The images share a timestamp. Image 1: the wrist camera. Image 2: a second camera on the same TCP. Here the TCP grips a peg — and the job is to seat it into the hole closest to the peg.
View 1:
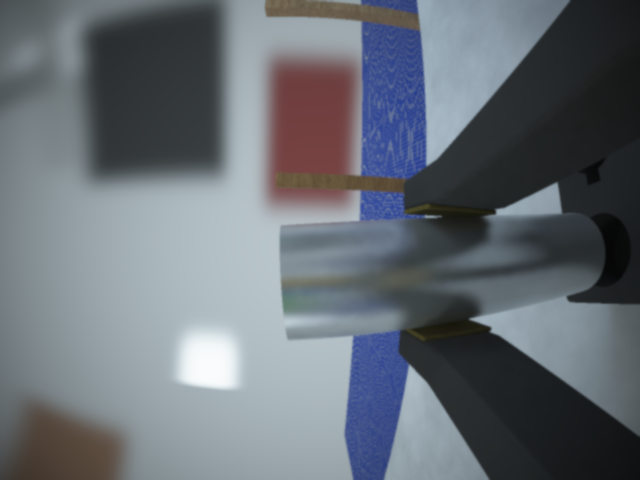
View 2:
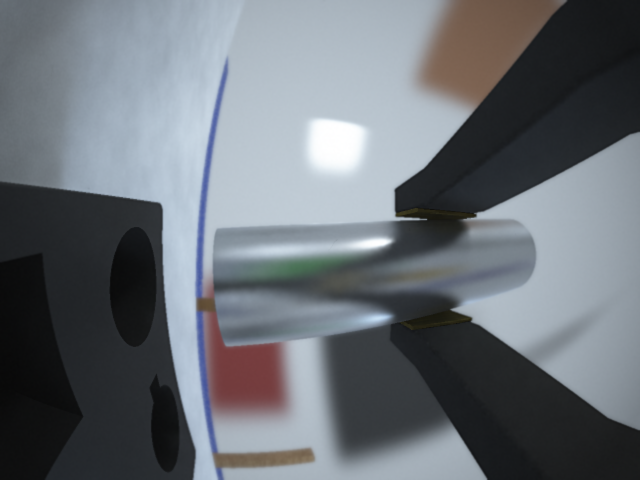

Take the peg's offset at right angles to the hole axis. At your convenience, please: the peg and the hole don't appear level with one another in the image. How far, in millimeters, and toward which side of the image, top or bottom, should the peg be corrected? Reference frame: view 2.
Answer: Toward the bottom, 0.9 mm
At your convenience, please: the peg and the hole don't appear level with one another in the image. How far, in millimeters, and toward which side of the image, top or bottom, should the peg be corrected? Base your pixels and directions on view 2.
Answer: Toward the bottom, 0.9 mm
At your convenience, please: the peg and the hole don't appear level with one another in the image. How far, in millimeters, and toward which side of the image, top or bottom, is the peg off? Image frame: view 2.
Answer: Toward the top, 0.9 mm
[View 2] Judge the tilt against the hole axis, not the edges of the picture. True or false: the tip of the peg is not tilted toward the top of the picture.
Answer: True
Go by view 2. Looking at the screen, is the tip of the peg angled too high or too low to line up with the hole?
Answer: Too low
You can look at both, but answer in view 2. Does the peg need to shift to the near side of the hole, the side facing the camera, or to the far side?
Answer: far
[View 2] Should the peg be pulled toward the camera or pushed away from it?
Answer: pushed
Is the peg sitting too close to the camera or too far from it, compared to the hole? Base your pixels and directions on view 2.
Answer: Too close
